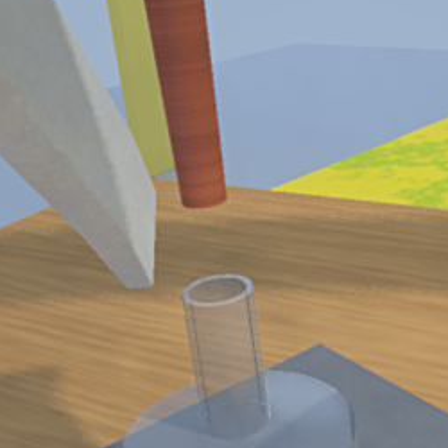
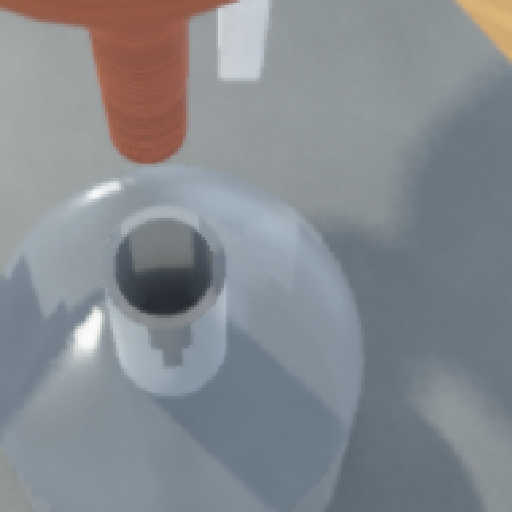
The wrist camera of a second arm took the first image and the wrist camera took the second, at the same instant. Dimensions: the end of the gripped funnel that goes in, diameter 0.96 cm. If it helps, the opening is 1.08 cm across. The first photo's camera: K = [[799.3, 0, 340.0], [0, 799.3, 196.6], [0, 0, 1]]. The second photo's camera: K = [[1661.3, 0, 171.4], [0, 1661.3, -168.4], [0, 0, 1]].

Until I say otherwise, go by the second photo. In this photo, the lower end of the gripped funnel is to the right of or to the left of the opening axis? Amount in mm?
0 mm
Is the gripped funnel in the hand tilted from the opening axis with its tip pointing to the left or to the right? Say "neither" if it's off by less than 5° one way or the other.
neither
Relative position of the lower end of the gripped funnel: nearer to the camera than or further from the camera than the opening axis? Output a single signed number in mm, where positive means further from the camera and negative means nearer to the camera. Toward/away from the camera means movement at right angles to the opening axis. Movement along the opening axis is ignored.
+8
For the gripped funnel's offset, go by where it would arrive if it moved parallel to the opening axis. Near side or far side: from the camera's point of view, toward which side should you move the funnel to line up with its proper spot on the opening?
Near side
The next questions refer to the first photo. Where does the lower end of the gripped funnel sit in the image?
[204, 201]
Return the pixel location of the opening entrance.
[217, 289]
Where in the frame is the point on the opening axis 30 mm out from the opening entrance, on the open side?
[194, 135]
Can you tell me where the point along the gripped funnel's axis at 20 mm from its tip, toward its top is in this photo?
[187, 85]
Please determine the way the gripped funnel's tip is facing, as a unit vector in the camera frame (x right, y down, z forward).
[0.09, 0.94, 0.32]
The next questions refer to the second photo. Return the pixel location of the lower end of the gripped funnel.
[148, 127]
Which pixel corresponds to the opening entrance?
[164, 266]
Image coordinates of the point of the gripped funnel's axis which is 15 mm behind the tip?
[142, 65]
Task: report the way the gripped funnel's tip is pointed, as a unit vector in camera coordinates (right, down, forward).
[0.02, 0.53, 0.85]
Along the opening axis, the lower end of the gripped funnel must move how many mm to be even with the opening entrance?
20 mm
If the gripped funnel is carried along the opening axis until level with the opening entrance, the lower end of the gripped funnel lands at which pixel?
[155, 198]
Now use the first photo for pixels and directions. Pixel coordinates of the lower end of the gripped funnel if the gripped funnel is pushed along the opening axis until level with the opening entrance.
[220, 307]
